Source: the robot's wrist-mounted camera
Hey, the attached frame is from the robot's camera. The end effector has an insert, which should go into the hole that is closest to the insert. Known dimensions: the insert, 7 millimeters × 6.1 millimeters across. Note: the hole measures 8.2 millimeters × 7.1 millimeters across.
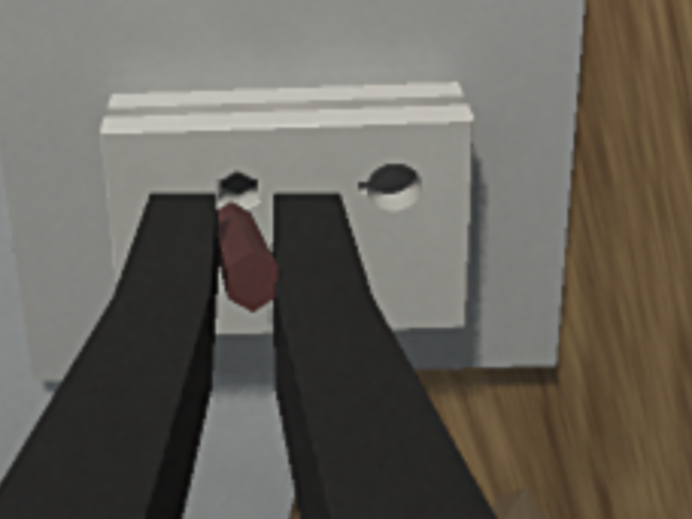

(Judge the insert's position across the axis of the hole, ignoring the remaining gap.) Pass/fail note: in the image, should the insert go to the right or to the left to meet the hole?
To the right
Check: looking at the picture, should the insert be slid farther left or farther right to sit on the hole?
Farther right
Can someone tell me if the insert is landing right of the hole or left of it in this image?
It's landing left of it.
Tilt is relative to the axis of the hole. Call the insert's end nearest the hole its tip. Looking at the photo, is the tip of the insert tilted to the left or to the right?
To the left.
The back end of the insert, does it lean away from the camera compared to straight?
No
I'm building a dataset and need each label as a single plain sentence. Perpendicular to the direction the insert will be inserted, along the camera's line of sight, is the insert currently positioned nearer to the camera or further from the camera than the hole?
It is positioned nearer to the camera.
